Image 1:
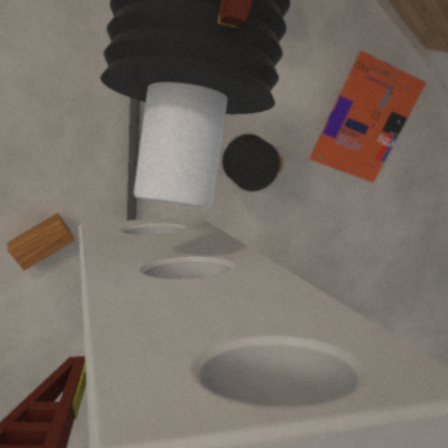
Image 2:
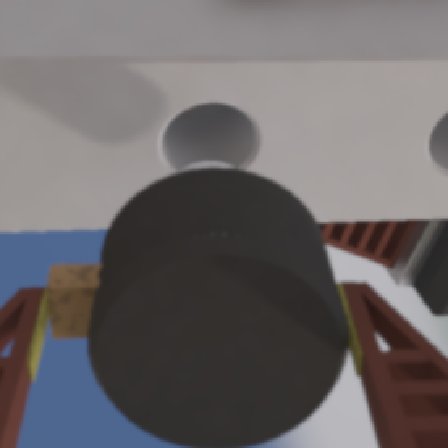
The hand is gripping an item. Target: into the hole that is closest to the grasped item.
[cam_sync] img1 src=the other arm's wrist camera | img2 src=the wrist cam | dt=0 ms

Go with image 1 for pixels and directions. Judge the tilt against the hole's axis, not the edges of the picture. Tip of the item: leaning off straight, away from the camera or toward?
Toward
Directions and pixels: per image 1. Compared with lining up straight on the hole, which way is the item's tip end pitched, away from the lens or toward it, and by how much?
Toward the lens, 8°
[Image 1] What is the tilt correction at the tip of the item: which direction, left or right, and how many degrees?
Right, 11°
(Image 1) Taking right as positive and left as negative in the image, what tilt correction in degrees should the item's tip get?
11°
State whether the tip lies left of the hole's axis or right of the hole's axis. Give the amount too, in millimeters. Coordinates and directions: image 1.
left, 2.7 mm
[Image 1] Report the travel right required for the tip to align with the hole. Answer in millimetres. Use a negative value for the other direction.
2.7
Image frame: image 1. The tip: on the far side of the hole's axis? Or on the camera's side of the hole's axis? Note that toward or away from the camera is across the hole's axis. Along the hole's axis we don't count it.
far side
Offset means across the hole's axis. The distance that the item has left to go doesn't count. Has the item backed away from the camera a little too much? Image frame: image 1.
Yes
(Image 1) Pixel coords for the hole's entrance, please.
(187, 267)
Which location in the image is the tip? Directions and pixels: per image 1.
(172, 202)
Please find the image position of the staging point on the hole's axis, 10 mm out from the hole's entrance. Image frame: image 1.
(185, 224)
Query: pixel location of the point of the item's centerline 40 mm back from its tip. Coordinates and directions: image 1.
(197, 22)
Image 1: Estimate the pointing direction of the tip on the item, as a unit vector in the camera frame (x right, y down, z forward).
[-0.14, 0.99, 0.08]
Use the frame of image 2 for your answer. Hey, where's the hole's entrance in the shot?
(209, 144)
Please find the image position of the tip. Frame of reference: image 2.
(209, 199)
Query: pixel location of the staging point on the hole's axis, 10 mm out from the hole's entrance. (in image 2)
(215, 174)
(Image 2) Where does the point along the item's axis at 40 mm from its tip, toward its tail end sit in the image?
(216, 324)
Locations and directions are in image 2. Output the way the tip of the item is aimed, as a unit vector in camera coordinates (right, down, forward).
[0.00, -0.42, 0.91]
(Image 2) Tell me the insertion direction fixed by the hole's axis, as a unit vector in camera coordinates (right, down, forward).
[-0.10, -0.60, 0.80]
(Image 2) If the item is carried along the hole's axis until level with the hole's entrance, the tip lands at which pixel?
(200, 153)
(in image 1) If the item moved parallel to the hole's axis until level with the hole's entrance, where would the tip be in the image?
(175, 266)
